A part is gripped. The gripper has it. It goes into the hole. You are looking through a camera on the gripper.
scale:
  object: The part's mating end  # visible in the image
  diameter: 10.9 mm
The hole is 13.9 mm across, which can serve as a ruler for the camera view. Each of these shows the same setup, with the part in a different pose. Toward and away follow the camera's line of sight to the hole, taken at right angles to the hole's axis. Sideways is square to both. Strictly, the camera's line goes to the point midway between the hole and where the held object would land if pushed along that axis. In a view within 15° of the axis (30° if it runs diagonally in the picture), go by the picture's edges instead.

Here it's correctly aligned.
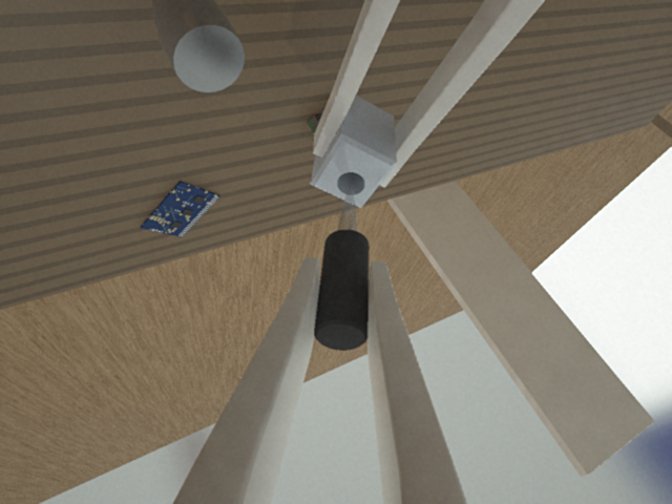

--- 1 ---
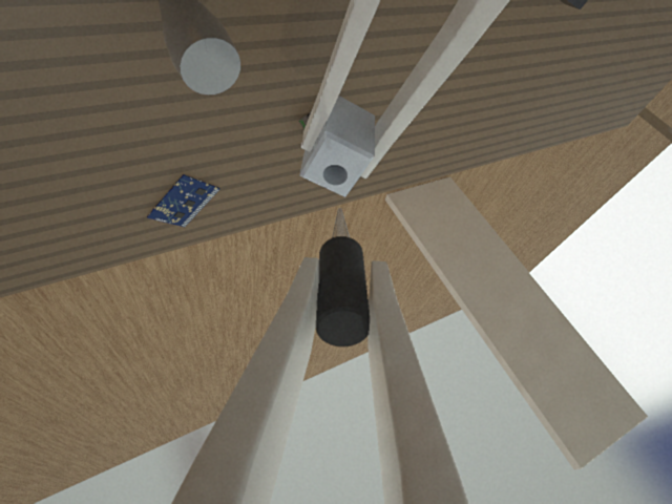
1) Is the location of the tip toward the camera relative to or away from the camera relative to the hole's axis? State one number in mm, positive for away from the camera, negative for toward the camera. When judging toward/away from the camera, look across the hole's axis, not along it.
1
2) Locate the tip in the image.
[339, 209]
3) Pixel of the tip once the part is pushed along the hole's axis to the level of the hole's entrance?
[343, 176]
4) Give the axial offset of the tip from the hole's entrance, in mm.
28

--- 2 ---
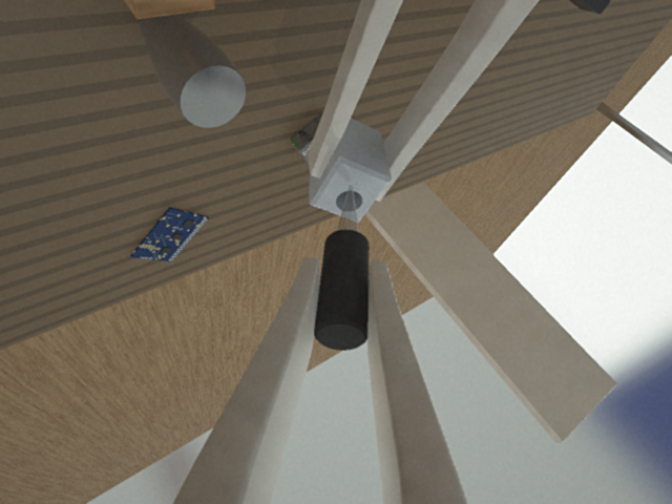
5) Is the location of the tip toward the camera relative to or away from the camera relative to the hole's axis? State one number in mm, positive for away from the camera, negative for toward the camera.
-12
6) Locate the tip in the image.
[350, 186]
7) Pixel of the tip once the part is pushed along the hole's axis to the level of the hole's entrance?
[350, 183]
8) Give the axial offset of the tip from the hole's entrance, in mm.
3

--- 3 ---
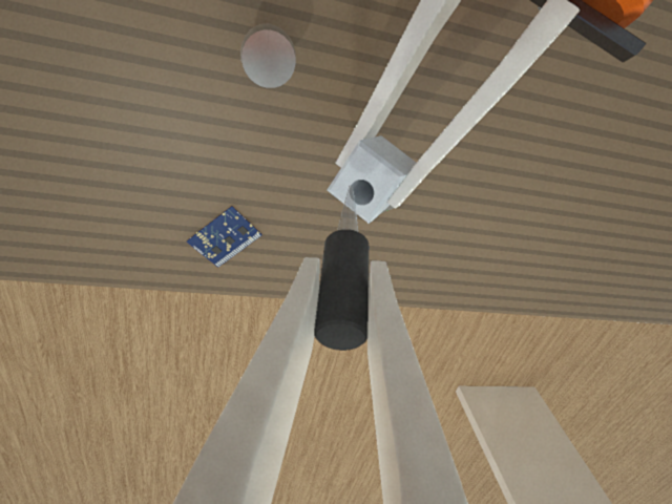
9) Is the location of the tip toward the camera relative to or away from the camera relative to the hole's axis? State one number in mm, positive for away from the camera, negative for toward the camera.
-3
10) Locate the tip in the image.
[350, 186]
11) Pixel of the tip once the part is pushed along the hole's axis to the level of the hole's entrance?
[361, 181]
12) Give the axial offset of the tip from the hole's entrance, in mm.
18

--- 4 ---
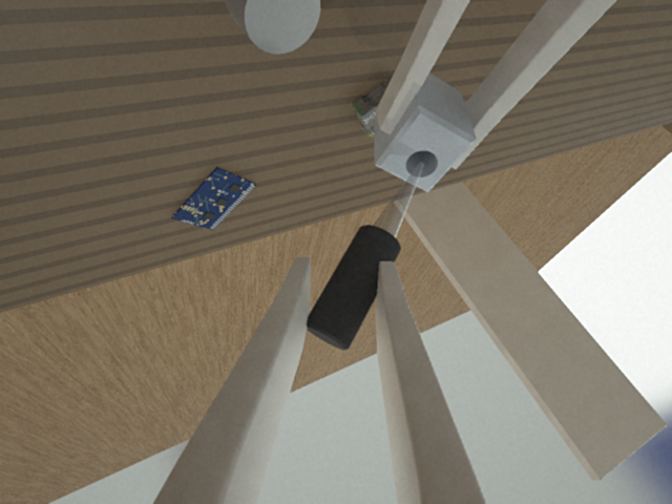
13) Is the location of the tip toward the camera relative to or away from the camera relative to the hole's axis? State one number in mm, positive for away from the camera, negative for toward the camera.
-3
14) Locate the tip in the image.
[421, 163]
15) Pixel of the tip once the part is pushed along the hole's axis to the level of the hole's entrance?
[421, 159]
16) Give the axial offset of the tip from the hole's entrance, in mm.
4

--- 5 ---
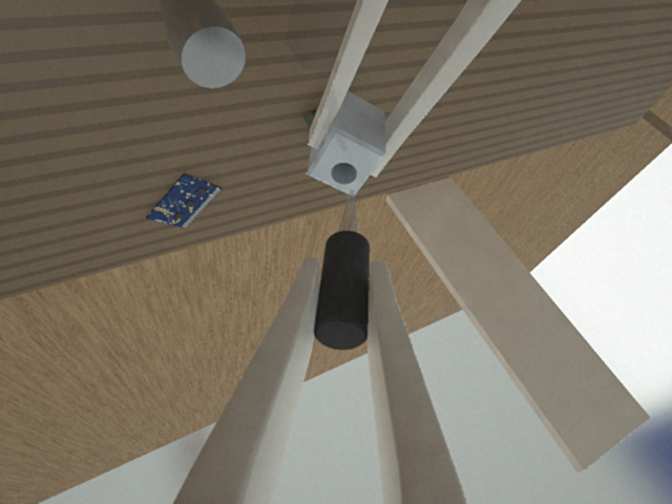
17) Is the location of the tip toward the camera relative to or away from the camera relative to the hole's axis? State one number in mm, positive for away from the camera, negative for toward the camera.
-3
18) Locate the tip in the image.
[352, 191]
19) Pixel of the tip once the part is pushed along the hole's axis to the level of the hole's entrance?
[353, 169]
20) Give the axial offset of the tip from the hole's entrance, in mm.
19

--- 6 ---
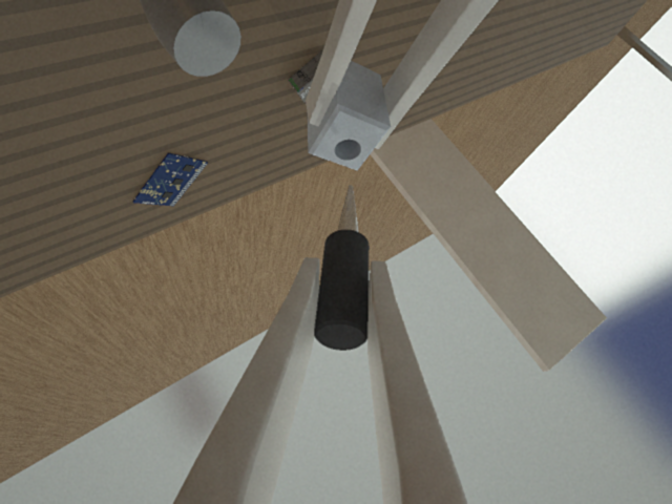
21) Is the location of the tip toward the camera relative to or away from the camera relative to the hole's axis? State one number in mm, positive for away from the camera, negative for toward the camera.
3
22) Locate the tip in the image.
[350, 186]
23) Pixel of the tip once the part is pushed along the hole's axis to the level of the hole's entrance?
[347, 154]
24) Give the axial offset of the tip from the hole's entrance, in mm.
23

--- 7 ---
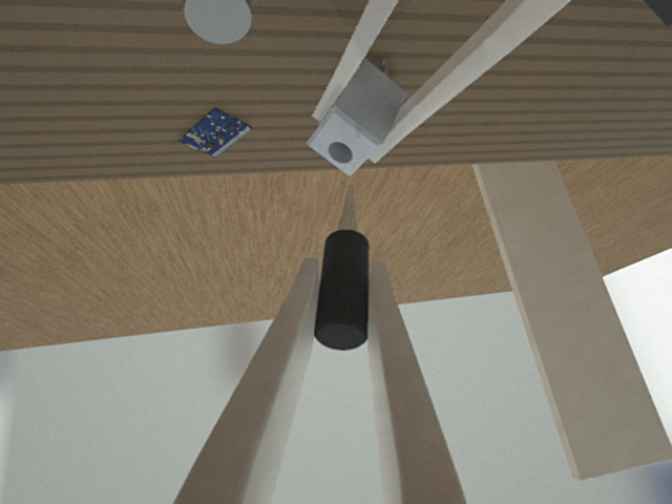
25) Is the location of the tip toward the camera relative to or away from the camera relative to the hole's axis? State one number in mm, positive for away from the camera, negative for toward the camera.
-5
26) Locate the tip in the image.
[350, 186]
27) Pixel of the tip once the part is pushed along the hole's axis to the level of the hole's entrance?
[365, 159]
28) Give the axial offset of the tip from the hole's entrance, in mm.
21
